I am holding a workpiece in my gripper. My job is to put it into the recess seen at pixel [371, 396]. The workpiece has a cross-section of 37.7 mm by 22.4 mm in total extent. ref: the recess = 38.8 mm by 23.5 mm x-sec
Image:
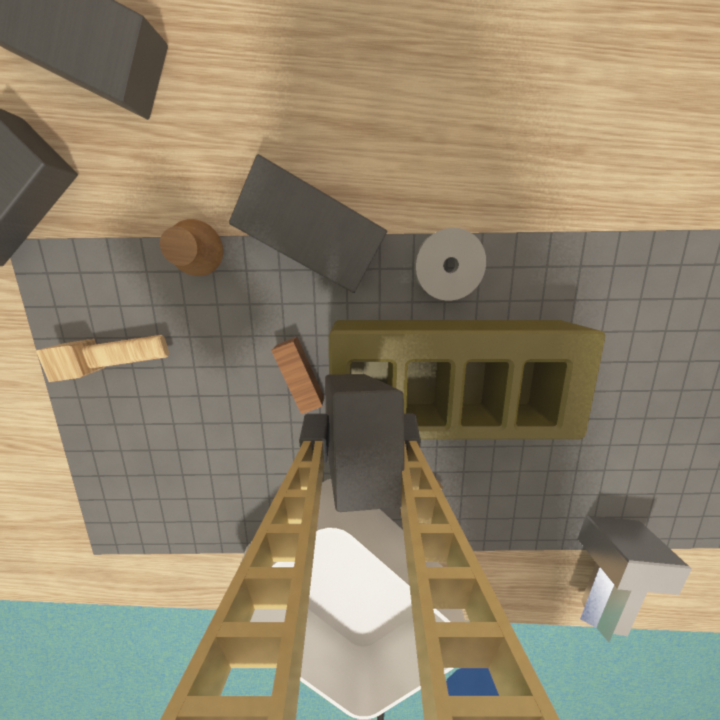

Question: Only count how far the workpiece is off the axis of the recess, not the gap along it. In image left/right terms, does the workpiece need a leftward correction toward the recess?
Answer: No
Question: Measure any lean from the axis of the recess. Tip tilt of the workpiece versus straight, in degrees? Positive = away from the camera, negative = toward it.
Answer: +14°
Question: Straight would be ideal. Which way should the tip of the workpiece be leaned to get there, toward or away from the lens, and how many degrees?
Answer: Toward the lens, 14°
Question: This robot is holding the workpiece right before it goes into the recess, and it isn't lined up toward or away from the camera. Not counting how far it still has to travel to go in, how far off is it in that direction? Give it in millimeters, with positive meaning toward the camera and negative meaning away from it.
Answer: -5 mm
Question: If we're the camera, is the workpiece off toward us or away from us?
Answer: away from us
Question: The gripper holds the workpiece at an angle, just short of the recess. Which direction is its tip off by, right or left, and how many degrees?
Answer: Left, 8 degrees
